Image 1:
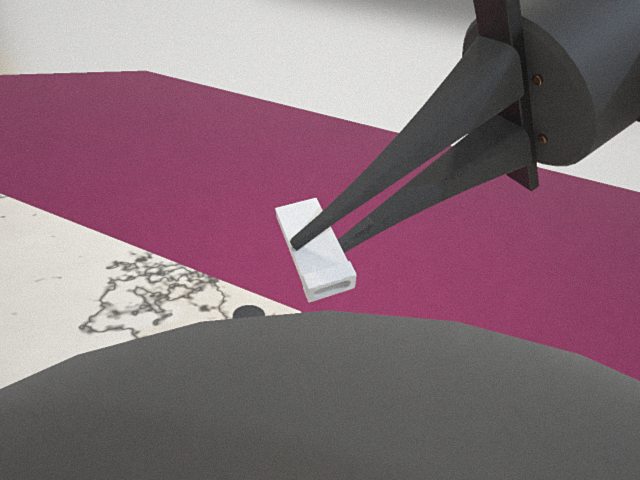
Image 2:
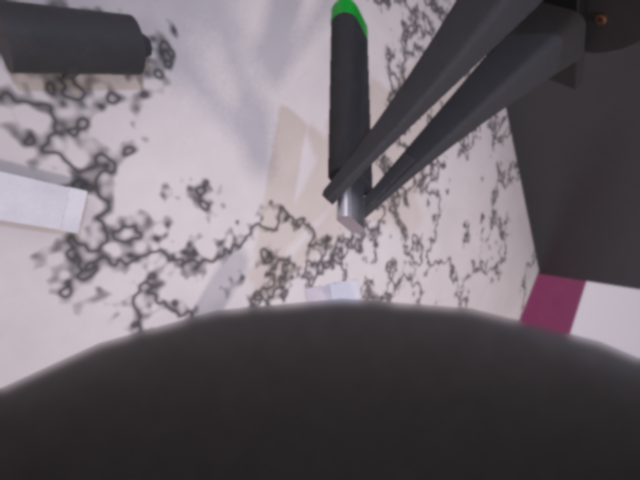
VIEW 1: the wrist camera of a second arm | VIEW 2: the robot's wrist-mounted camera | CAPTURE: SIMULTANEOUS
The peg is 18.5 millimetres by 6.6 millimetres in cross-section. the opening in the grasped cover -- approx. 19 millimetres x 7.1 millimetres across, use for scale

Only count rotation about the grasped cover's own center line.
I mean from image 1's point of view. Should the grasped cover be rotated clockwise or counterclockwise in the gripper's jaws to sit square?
Counterclockwise
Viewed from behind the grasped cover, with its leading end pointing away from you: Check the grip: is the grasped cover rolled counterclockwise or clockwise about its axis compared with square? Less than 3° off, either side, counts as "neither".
Counterclockwise
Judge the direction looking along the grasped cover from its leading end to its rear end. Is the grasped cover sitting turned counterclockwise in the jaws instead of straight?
No
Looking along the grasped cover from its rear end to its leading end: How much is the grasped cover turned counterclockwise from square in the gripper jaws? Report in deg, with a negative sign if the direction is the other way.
27
